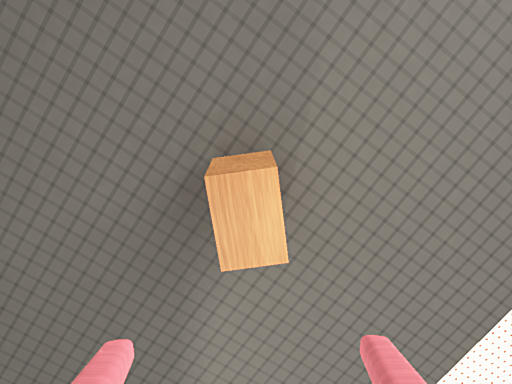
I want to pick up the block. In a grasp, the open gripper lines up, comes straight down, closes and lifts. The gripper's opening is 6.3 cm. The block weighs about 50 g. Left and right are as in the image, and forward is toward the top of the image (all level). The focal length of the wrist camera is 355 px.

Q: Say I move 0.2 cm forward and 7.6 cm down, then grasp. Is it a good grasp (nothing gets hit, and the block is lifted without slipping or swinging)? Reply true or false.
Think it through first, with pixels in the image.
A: Open fingertips: [180, 234] and [311, 233]
Their height above the table: 5.4 cm
Way in: clear.
Between the pads: nothing. They close 0.7 cm short of it.
Answer: false
